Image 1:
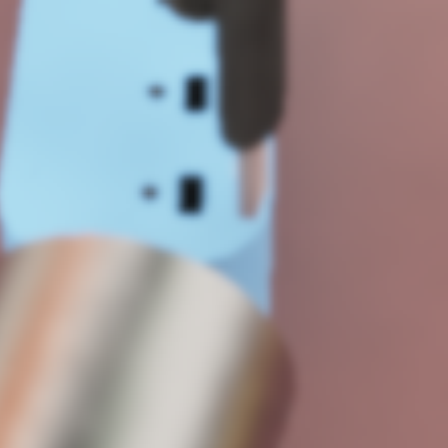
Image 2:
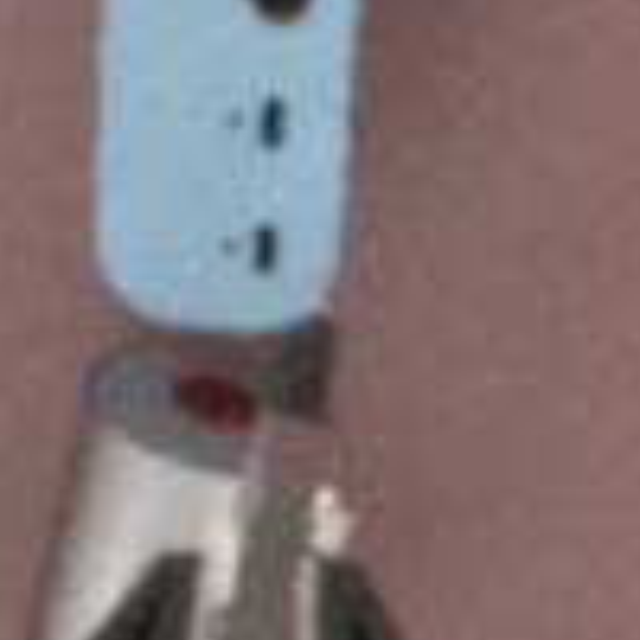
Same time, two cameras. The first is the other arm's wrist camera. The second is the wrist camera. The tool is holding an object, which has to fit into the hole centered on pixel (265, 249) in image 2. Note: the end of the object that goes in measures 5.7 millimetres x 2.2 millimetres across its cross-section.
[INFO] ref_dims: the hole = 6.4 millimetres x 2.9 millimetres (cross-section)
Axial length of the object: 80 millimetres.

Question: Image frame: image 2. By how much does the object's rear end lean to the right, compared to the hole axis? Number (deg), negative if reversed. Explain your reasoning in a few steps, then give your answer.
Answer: Tip at (314, 316)
50 mm back along its center line: (274, 543)
If it were straight, that would be at (289, 544)
The difference has a component of 14.5 px to the left
At about 11.75 px/mm, that's 14.5 / 11.75 = 1.2 mm
Its rear end leans asin(1.2 / 50) = 1° that way, so its tip points to the right
So: -1

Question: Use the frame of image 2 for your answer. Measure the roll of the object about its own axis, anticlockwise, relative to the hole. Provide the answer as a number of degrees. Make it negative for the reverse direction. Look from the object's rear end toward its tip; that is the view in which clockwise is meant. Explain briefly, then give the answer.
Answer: Across its tip, its midline runs from (305, 313) to (323, 319)
Matched to the hole, that would run from (304, 315) to (323, 317)
So it's rolled about 15° clockwise
So: -15

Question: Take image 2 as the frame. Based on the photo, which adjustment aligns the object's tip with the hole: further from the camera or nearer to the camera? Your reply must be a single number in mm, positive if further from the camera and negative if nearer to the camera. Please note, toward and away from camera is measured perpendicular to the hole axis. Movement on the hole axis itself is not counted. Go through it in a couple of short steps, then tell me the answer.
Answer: Image 2: tip at (314, 316), hole at (265, 249)
Image 1: tip at (252, 201), hole at (190, 194)
Let g be the gap along the axis, d the offset away from image 2's camera, and s the offset to the right in image 2
s ≈ 6.9 mm
In image 2 it looks 6.4 mm out along the axis: 0.36 g + 0.93 d - 0.05 s = 6.4
In image 1 it looks -0.7 mm out along the axis: 0.72 g - 0.69 d - 0.09 s = -0.7
Solving: g = 5.0 mm, d = 5.3 mm
So: -5.3
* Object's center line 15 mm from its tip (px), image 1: (251, 82)
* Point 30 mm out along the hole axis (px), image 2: (242, 355)
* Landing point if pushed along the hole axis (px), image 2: (316, 300)
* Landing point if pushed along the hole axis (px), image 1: (252, 237)
